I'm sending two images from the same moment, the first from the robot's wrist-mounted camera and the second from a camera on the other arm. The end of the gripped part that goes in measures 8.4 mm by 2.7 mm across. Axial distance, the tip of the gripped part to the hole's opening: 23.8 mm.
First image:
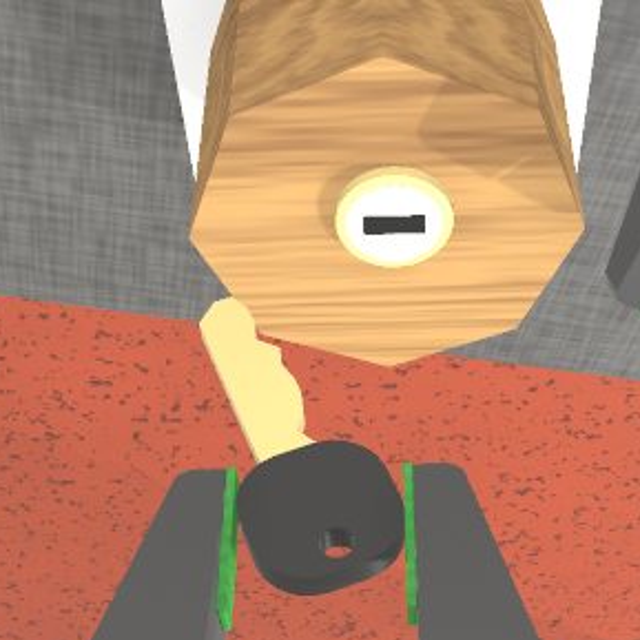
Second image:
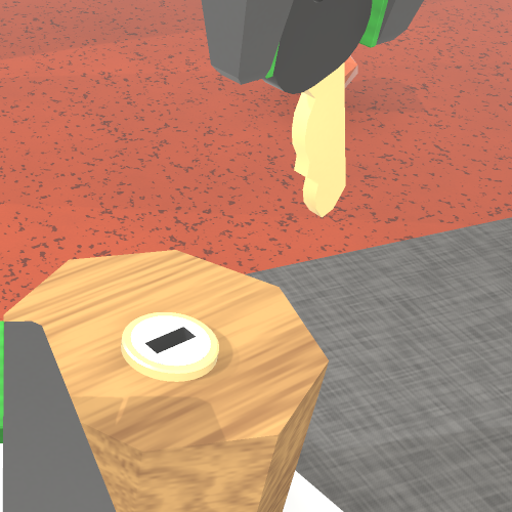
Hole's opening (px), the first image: (394, 224)
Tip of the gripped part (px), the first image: (224, 306)
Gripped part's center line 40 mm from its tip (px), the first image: (330, 536)
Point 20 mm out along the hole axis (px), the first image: (396, 323)
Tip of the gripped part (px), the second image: (321, 209)
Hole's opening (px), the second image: (170, 340)
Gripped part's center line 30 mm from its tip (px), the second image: (315, 60)
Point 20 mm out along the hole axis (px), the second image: (184, 246)
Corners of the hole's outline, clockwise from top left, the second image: (144, 343), (183, 326), (196, 336), (156, 353)
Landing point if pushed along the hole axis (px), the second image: (291, 321)
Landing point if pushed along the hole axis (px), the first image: (235, 187)
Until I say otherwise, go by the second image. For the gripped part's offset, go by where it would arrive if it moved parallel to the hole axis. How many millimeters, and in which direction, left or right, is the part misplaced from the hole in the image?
20.6 mm, right
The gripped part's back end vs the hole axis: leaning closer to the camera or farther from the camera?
Closer
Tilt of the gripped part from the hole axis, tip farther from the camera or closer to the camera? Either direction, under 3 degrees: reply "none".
Farther
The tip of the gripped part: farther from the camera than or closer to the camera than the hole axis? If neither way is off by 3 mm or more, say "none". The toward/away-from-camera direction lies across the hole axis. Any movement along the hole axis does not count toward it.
Farther
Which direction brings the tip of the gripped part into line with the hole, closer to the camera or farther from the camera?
Closer
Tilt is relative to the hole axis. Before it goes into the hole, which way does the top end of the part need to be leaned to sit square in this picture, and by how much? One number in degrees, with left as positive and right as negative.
-13°
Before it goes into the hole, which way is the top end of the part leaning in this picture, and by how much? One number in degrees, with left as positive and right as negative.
13°
